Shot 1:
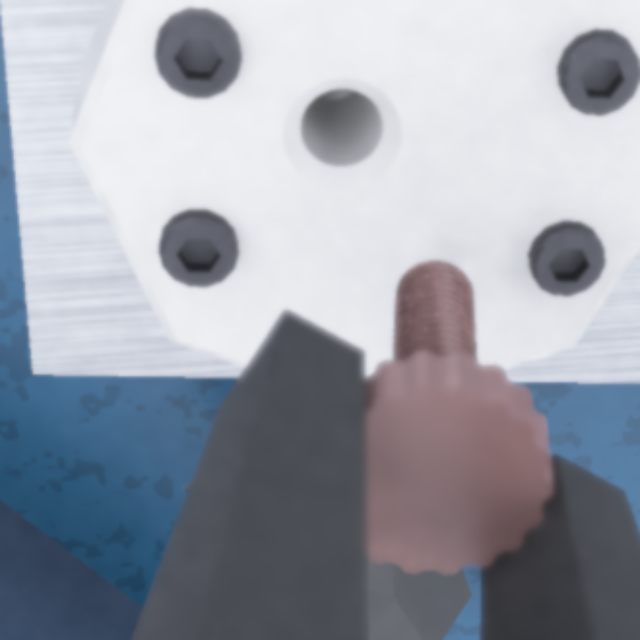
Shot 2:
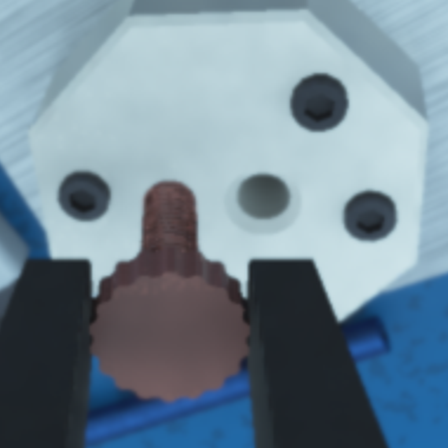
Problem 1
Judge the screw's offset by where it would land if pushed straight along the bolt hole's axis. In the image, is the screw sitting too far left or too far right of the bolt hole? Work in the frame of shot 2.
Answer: Left
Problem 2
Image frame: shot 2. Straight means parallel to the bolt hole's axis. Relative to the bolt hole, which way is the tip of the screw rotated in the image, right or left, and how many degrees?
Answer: Left, 6 degrees
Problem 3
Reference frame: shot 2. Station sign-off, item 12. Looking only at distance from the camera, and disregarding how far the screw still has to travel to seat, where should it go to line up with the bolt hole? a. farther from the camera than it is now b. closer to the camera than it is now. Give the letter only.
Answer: a
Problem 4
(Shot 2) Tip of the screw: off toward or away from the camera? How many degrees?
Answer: Away, 3°
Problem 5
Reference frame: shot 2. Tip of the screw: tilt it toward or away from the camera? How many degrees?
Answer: Toward, 3°
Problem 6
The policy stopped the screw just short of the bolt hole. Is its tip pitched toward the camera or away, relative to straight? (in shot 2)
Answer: Its tip is pitched away from the camera.
